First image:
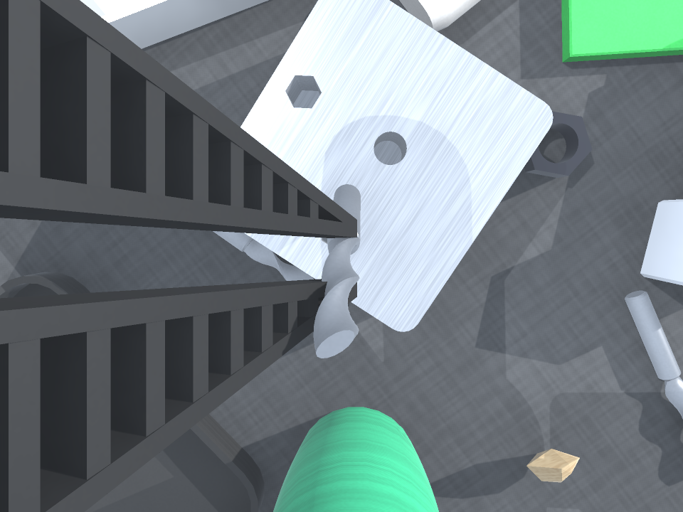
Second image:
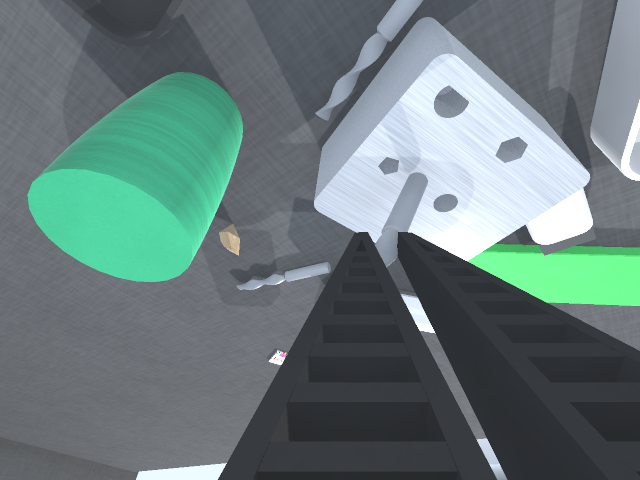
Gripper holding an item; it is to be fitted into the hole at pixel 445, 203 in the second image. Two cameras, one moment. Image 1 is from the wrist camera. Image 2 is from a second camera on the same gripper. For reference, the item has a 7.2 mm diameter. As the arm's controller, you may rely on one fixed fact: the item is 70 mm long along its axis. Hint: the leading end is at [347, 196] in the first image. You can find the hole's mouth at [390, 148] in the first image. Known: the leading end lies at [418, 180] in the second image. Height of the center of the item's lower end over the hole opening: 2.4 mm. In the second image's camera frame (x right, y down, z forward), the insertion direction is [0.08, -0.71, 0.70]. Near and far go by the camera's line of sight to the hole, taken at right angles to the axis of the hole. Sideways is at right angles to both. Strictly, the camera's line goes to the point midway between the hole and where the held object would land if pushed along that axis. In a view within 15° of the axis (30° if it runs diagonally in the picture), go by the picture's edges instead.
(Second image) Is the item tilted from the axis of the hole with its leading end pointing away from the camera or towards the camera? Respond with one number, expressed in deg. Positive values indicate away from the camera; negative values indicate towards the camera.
9
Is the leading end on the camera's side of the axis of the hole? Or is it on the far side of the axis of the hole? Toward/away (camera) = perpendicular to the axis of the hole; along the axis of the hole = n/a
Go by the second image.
Camera's side
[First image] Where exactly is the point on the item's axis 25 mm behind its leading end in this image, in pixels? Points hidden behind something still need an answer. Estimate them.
[344, 231]
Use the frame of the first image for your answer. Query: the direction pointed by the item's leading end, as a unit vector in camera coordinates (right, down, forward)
[0.04, -0.42, 0.90]
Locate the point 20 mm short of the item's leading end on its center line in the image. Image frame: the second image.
[403, 213]
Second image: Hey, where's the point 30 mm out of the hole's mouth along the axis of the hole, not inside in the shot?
[461, 262]
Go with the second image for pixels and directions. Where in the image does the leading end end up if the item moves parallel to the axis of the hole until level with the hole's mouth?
[417, 176]
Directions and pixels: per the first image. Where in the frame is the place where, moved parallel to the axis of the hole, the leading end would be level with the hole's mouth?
[347, 196]
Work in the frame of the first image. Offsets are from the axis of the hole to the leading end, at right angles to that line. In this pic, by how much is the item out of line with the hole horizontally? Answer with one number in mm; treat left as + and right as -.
+11.6 mm
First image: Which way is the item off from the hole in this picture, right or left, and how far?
Left, 11.6 mm
